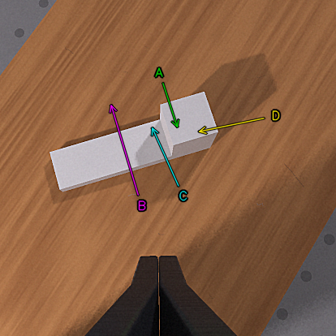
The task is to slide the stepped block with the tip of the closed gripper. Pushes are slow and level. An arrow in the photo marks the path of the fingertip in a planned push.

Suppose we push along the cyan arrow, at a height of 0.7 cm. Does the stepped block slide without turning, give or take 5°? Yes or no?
No
